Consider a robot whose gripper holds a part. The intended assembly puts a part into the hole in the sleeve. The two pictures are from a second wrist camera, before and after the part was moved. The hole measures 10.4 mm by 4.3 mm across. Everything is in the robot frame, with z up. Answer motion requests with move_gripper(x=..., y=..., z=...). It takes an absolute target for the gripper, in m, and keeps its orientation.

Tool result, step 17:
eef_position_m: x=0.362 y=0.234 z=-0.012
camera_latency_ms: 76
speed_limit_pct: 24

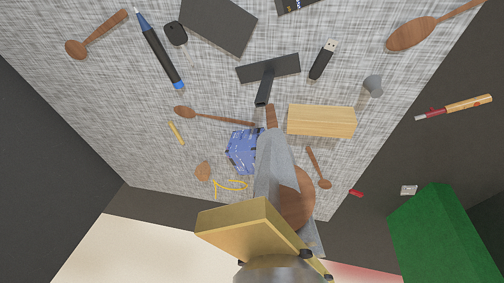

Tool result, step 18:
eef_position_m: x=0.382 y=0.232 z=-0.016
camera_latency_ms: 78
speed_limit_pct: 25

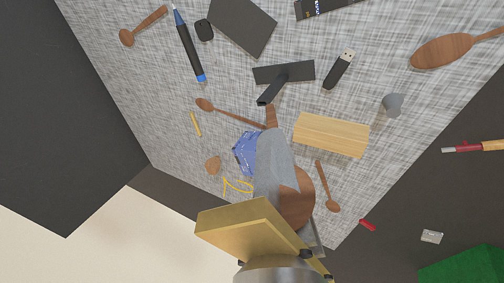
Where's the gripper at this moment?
x=0.382 y=0.232 z=-0.016
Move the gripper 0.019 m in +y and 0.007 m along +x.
move_gripper(x=0.389, y=0.251, z=-0.016)
